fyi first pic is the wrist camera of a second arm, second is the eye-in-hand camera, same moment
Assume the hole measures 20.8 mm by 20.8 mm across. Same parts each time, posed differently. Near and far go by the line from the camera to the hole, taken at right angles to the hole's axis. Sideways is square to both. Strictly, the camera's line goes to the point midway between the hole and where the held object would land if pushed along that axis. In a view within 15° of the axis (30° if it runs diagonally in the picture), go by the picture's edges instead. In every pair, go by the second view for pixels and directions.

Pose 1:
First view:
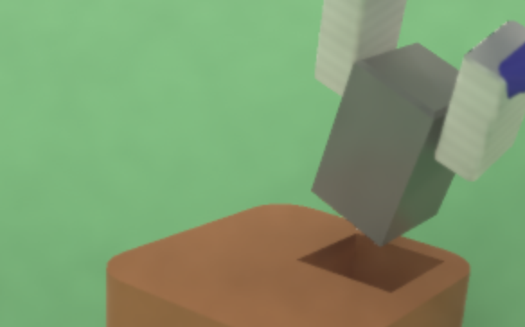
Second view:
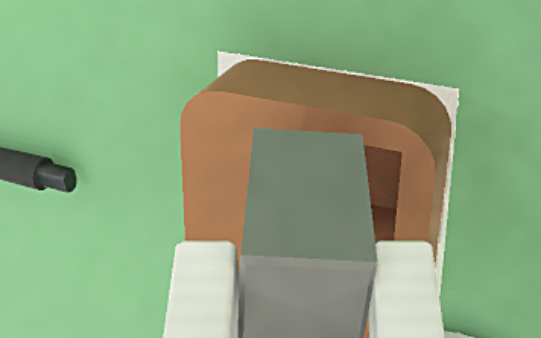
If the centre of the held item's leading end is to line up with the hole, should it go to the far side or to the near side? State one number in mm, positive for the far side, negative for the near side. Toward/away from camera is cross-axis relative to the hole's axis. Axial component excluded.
4.2
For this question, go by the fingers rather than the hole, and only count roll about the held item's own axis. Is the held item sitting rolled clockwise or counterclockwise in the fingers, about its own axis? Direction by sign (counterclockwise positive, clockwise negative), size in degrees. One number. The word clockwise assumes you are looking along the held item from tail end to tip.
-4
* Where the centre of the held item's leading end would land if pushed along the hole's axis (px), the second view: (318, 150)
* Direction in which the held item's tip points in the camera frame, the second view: [0.00, -0.53, 0.85]

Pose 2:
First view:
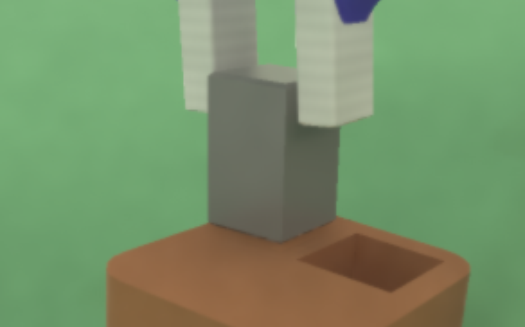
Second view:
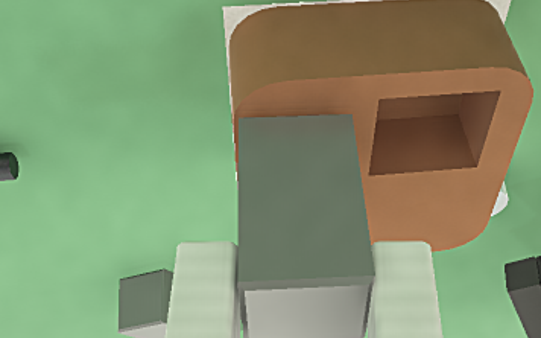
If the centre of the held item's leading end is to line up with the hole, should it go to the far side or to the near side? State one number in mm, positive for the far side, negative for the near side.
5.3
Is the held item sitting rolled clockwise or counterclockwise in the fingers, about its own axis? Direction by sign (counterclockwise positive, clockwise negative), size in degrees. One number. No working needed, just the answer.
-1
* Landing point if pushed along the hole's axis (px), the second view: (294, 145)
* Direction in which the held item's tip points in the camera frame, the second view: [-0.06, -0.72, 0.70]

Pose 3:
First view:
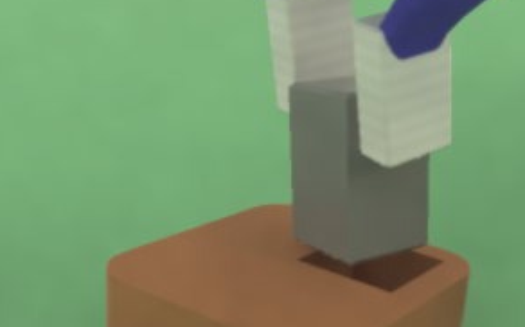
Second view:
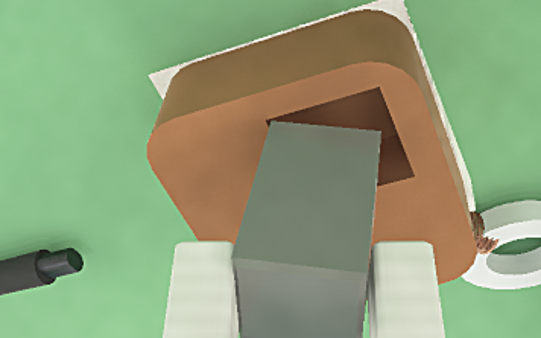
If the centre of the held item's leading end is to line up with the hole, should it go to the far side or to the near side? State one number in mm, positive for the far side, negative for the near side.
-1.3
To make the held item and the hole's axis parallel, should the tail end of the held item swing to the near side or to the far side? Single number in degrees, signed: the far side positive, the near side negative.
-3
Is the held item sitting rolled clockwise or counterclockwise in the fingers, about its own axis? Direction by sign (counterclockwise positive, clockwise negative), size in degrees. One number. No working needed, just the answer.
0
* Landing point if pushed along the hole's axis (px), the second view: (325, 154)
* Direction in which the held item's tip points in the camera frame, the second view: [0.15, -0.60, 0.79]

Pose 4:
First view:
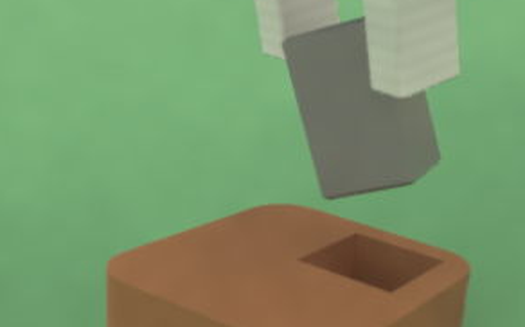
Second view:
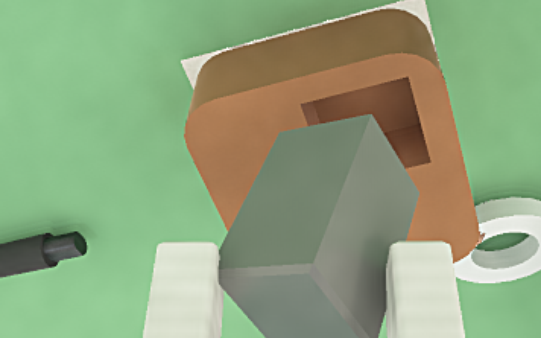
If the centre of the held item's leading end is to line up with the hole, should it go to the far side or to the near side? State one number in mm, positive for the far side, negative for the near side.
5.4
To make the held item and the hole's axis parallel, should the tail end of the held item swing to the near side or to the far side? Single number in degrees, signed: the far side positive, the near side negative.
-8
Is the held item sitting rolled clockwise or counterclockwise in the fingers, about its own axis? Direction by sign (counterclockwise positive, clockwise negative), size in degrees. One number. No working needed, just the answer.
31
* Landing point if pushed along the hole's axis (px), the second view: (346, 113)
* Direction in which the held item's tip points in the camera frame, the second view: [0.33, -0.64, 0.70]

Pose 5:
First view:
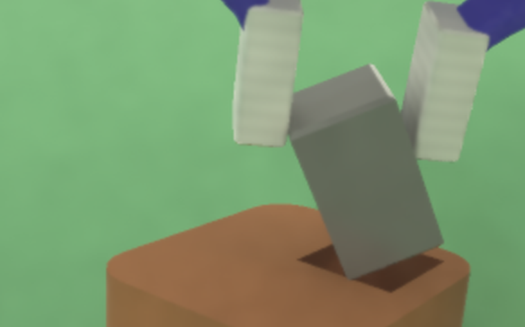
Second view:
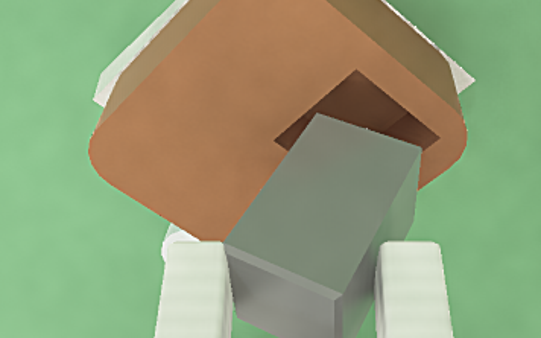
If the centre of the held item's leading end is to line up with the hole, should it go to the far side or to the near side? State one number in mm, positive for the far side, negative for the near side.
-1.9
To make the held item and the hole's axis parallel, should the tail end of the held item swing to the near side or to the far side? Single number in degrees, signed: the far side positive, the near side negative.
-5
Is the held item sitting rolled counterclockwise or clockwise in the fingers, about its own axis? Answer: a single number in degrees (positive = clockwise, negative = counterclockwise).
-2
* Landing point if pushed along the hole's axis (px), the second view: (367, 147)
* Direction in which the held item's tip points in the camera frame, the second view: [0.46, -0.60, 0.66]

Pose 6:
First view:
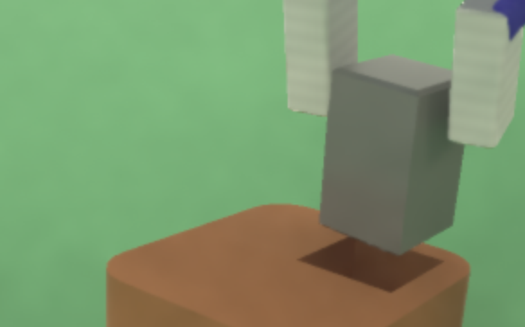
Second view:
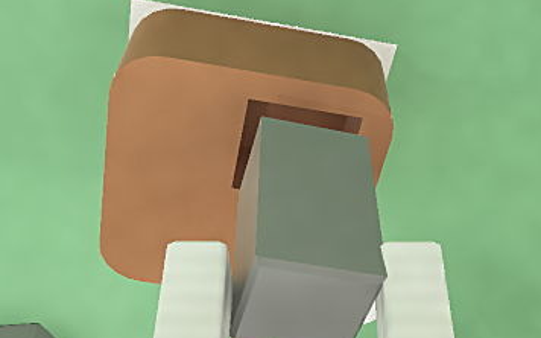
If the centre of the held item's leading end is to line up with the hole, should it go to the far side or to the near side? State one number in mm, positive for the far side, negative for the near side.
2.8
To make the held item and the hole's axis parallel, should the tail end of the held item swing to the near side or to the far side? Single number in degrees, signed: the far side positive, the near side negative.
-5
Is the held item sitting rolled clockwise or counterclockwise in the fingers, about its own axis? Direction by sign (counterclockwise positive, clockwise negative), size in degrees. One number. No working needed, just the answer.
-15
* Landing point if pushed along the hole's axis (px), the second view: (301, 142)
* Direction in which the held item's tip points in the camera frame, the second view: [-0.02, -0.60, 0.80]
